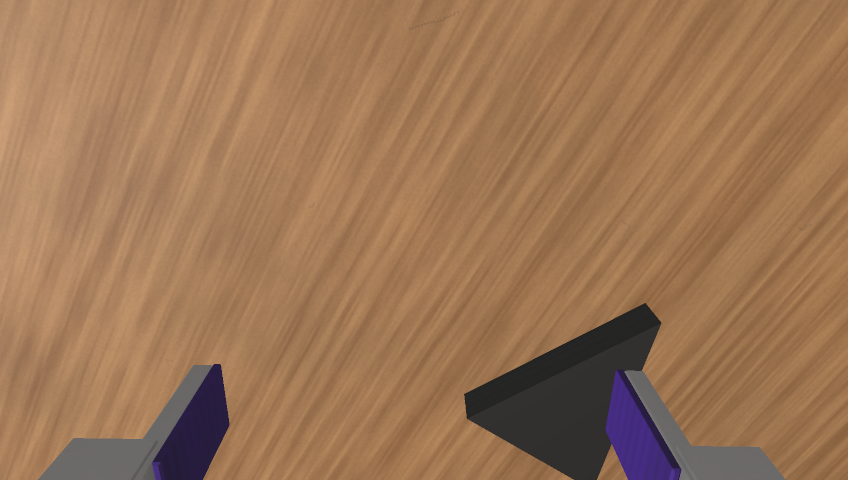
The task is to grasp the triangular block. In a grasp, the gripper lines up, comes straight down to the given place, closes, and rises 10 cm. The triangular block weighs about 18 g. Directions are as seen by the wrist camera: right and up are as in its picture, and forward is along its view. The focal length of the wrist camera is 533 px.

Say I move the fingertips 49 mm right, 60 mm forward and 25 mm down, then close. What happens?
It's held firmly, and lifts cleanly.

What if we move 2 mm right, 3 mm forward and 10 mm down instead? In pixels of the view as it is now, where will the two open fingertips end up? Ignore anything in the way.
(240, 433) and (614, 438)
